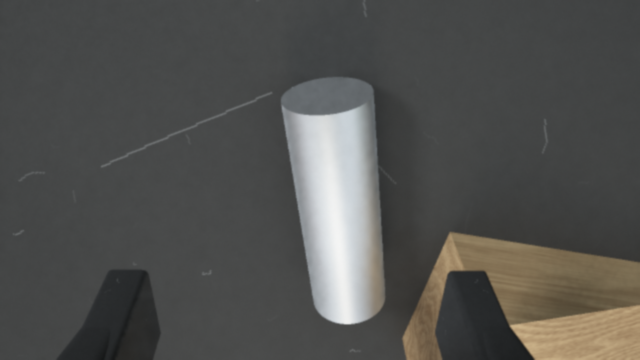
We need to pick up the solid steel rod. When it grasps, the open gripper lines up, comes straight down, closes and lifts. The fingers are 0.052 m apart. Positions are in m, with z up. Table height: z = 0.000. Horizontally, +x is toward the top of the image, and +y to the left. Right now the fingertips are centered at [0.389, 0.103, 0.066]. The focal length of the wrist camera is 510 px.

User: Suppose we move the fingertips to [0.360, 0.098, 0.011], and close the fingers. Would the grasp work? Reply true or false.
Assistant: true

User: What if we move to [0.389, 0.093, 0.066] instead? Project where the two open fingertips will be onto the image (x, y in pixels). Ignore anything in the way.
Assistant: [212, 301] and [494, 301]

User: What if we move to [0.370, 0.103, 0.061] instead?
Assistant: [178, 350] and [422, 349]
